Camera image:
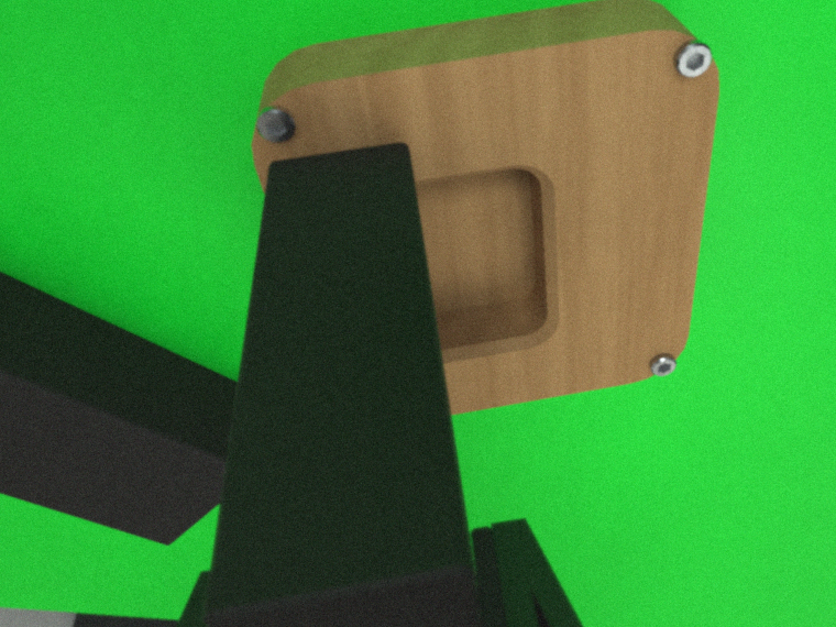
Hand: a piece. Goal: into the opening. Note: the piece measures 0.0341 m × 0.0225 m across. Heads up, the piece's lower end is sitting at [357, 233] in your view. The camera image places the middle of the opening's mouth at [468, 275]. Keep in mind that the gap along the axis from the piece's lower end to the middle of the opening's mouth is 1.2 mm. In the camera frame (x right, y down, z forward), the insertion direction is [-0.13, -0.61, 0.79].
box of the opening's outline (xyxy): [368, 170, 550, 363]
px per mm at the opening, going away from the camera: 4.0
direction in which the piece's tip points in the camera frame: [-0.14, -0.61, 0.78]
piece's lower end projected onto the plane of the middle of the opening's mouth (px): [357, 229]
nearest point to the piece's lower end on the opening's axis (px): [469, 279]

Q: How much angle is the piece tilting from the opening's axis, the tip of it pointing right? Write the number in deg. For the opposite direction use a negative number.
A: -1

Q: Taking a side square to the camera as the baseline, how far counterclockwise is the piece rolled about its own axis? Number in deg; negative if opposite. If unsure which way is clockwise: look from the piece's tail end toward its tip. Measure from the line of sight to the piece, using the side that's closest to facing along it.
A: 9

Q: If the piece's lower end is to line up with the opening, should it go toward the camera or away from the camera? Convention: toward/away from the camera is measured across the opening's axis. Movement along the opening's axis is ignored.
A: away

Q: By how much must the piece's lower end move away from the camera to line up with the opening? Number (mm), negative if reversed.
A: 13.8

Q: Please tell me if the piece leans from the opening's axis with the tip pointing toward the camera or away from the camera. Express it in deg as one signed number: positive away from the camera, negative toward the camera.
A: 0

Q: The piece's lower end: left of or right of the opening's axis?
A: left
